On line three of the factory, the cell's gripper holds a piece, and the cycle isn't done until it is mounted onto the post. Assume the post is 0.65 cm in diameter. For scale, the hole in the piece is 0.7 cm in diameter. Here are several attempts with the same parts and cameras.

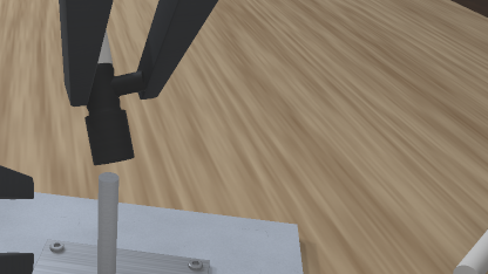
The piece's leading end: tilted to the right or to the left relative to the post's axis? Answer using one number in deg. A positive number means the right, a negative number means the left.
12

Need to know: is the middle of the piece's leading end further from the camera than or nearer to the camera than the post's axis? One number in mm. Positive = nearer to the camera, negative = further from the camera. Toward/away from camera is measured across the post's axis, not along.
4

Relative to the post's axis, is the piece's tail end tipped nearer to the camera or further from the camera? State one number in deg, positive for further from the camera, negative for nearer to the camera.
32

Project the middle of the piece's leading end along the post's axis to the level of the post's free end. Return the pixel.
[113, 184]

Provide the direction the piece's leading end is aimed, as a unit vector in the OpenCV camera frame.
[0.18, 0.98, 0.03]

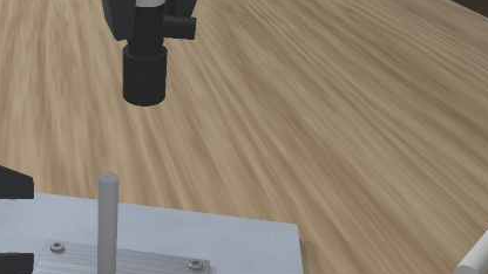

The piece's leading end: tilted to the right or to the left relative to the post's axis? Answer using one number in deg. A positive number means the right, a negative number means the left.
2

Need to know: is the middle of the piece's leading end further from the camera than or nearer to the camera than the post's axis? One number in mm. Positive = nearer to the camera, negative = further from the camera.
-3

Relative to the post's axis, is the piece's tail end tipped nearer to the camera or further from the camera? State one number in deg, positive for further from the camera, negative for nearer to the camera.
-6

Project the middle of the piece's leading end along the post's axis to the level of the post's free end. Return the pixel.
[139, 173]

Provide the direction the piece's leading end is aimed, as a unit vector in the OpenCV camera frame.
[-0.02, 0.78, 0.63]

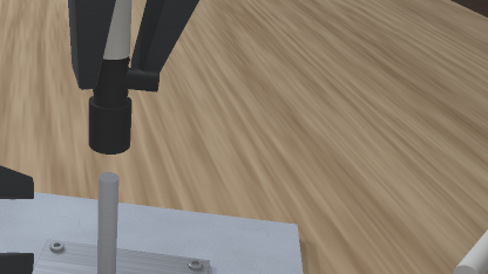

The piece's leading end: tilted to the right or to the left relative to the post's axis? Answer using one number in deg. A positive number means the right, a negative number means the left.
0

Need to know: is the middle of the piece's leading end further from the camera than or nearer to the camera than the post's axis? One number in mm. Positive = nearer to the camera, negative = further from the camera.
0

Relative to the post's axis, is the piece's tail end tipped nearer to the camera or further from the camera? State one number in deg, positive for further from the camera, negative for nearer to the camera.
0

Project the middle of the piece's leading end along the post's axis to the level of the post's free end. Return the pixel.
[108, 177]

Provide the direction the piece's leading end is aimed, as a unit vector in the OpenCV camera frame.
[-0.05, 0.84, 0.54]

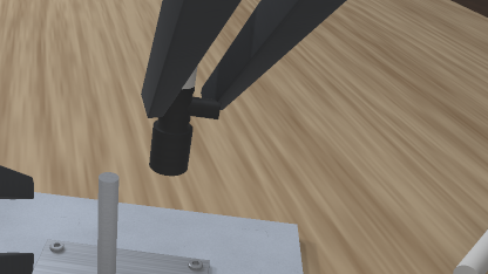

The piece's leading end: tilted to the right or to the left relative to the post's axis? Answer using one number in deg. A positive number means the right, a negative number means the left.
-2

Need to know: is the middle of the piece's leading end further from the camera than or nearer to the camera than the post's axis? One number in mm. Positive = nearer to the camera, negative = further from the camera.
-8

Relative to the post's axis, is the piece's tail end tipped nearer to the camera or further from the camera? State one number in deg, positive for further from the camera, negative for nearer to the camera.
1

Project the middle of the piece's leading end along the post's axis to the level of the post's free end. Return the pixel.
[168, 168]

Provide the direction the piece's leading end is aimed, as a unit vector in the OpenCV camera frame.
[-0.09, 0.85, 0.52]

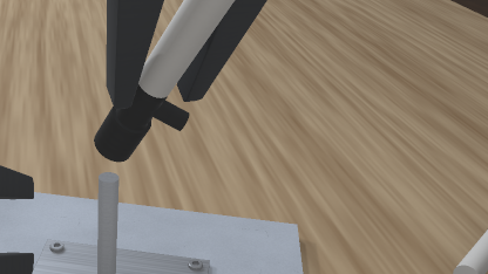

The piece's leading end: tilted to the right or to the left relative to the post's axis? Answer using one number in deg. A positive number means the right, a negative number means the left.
-22

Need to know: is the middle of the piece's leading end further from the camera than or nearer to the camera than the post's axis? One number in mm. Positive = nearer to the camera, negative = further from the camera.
-3

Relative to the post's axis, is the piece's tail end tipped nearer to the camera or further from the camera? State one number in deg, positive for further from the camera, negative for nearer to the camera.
-22

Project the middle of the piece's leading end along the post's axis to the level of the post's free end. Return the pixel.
[111, 173]

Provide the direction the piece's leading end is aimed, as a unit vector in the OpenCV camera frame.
[-0.43, 0.53, 0.73]

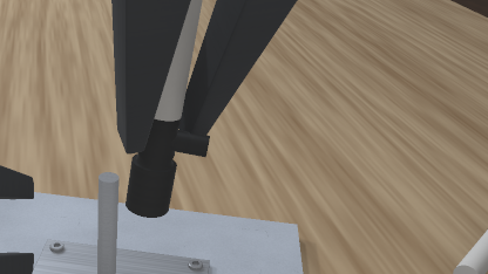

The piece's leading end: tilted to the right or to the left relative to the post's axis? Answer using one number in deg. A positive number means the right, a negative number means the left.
-5

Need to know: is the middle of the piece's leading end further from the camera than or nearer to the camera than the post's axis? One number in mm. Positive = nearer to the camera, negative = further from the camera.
18

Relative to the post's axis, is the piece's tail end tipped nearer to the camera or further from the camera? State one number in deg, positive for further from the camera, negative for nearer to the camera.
4

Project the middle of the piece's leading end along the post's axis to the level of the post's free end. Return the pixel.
[146, 210]

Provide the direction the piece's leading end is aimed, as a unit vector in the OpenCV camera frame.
[-0.14, 0.87, 0.48]

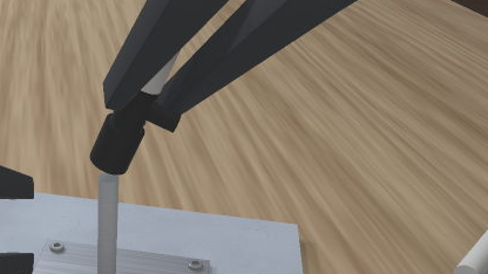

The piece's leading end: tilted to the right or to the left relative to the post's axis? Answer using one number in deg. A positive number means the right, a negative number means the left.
-20

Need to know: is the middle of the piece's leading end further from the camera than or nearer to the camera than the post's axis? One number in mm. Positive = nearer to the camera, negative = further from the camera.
-1

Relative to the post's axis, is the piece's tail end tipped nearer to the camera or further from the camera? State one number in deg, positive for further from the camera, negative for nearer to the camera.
-3

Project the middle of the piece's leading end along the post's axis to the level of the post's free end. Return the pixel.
[107, 175]

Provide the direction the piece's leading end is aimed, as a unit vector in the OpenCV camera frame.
[-0.40, 0.75, 0.53]

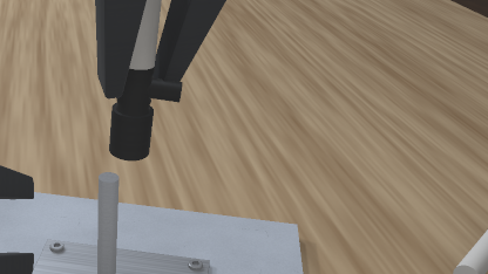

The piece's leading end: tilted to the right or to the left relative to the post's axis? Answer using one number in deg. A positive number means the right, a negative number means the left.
-2

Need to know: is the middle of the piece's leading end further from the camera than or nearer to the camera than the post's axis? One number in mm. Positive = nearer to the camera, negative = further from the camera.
-3

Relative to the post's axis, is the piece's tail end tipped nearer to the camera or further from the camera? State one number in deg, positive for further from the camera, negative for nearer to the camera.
0

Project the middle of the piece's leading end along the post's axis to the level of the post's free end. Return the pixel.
[128, 172]

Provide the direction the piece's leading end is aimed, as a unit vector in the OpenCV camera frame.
[-0.09, 0.84, 0.54]
